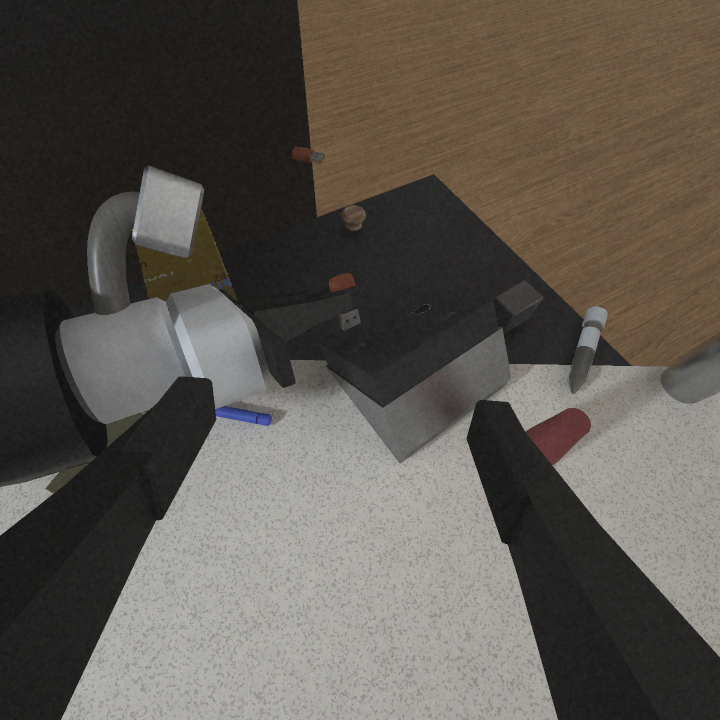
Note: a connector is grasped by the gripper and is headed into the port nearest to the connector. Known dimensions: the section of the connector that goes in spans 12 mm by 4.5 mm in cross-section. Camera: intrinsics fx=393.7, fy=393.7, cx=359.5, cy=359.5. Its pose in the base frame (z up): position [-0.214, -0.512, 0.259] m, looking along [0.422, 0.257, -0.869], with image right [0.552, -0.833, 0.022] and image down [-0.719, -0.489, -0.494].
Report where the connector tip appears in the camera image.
(351, 325)
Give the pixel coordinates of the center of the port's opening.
(356, 348)
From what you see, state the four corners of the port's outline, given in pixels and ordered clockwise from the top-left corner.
(347, 351), (362, 342), (365, 344), (350, 353)
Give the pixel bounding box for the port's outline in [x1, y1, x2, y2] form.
[347, 342, 365, 353]
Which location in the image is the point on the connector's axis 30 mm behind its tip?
(341, 280)
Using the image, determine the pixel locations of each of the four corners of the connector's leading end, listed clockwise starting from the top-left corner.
(340, 328), (357, 320), (361, 323), (344, 331)
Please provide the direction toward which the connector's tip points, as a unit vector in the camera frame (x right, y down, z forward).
[0.18, 0.80, 0.57]
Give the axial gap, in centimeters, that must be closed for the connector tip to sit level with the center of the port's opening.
1.9 cm
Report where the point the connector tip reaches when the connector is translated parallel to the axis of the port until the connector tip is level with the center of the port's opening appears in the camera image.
(361, 351)
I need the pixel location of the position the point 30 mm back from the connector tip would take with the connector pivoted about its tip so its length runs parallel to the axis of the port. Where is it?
(333, 280)
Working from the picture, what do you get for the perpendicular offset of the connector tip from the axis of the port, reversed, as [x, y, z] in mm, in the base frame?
[2.3, 4.9, -3.9]
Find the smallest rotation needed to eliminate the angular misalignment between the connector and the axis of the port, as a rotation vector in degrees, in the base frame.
[-10, 0, 3]
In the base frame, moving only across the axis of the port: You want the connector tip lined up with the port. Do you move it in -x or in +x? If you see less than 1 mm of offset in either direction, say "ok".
+x
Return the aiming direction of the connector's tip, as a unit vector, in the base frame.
[-0.24, -0.39, -0.89]
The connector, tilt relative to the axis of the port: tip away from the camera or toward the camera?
away
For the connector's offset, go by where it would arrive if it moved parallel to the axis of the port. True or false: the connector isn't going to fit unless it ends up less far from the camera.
False
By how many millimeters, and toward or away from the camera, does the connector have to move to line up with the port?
6 mm away from the camera.
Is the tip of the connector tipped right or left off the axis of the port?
left
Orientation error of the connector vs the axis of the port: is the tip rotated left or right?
left
